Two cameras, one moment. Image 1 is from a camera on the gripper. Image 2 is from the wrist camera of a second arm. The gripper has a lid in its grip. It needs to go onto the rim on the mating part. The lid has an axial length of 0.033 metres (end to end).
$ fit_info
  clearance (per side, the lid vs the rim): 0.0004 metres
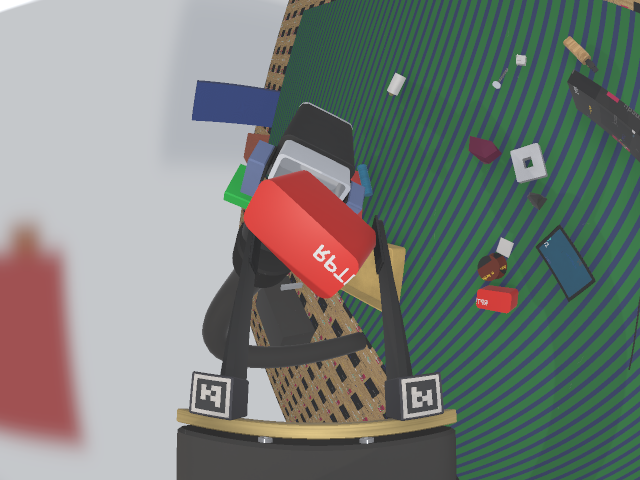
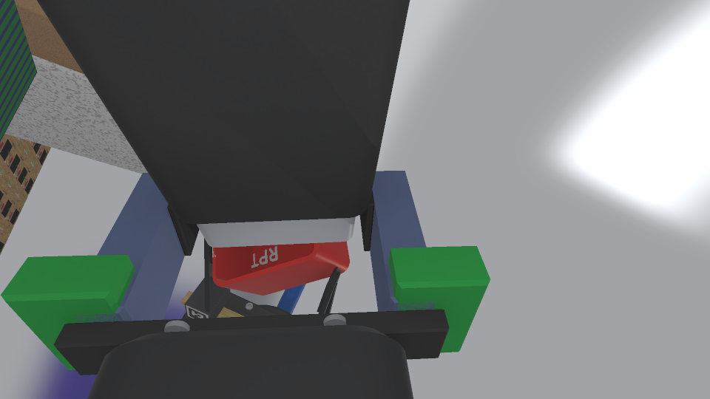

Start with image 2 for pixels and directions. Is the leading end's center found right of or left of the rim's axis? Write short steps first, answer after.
Leading end at [261, 243], rim at [281, 215]
Gap along the axis ≈ 37.2 mm
Pushed straight on, it lands at [248, 200]
Its miss has a component of 28.3 px left
Scale that way ≈ 2.75 px/mm
Offset = 28.3 / 2.75 = 10.3 mm
Answer: Left
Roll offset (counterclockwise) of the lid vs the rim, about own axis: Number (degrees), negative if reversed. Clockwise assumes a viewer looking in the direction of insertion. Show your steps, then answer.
Across its leading end, its midline runs from [259, 214] to [263, 273]
Matched to the rim, that would run from [261, 214] to [262, 274]
So it's rolled about 4° clockwise
Answer: -4
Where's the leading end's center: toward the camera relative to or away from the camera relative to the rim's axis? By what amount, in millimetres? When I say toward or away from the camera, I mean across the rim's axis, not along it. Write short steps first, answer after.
Leading end at [261, 243], rim at [281, 215]
Gap along the axis ≈ 37.2 mm
Pushed straight on, it lands at [248, 200]
Its miss has a component of 21.7 px away from the camera
Scale that way ≈ 2.29 px/mm
Offset = 21.7 / 2.29 = 9.5 mm
Answer: Away, 9.5 mm
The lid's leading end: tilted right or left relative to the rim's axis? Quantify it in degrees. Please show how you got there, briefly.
Leading end at [261, 243]
30 mm back along its center line: [295, 257]
If it were straight, that would be at [269, 267]
The difference has a component of 28.5 px right
At about 1.96 px/mm, that's 28.5 / 1.96 = 14.5 mm
Its rear end leans asin(14.5 / 30) = 29° that way, so its leading end points left
Answer: Left, 29 degrees
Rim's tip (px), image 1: [308, 183]
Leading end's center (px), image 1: [326, 219]
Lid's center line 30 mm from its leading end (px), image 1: [298, 238]
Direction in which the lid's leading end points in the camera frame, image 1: [0.44, -0.34, 0.83]
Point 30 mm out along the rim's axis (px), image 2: [287, 249]
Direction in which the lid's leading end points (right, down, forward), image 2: [-0.39, -0.33, -0.86]
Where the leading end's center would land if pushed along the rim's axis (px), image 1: [330, 183]
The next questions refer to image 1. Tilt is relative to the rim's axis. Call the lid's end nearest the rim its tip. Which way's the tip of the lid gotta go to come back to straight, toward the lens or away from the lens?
Toward
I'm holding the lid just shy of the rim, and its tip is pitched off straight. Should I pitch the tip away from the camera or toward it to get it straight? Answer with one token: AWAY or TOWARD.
TOWARD
